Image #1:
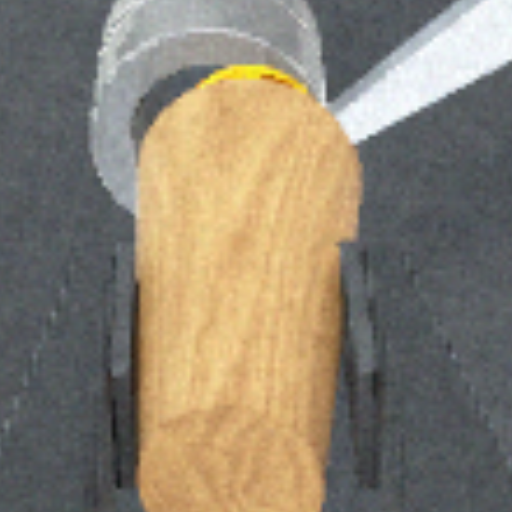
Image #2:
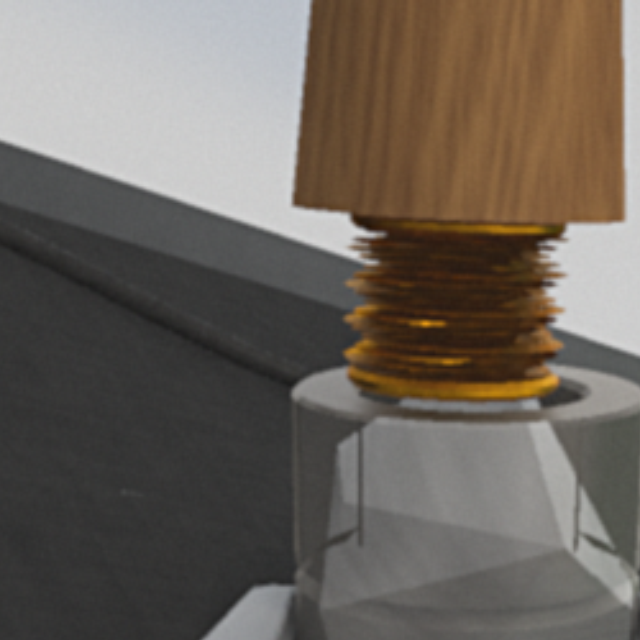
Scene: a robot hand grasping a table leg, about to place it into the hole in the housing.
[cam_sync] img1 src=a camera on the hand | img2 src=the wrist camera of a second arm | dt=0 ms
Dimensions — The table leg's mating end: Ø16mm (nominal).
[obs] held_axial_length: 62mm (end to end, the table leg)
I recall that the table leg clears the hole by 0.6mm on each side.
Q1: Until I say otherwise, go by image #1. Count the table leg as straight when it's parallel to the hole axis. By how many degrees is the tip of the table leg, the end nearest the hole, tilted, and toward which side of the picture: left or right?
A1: 2° to the right
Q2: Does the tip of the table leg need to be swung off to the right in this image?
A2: No.
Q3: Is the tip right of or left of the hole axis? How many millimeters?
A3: right, 4.8 mm
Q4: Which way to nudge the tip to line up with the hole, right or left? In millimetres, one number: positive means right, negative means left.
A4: -4.8
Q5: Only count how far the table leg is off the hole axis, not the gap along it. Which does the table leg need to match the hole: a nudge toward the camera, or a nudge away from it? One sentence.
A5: It needs a nudge away from the camera.
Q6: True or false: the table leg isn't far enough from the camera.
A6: True
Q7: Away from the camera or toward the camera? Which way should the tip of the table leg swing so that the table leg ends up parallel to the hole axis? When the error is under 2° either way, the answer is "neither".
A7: neither
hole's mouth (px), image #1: [209, 139]
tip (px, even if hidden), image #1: [252, 125]
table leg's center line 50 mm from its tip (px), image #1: [235, 394]
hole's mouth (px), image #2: [471, 388]
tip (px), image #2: [451, 385]
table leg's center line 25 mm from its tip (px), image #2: [467, 18]
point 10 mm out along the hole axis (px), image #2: [473, 253]
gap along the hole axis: 1.1 mm
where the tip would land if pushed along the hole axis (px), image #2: [451, 400]
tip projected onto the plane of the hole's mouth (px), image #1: [252, 121]
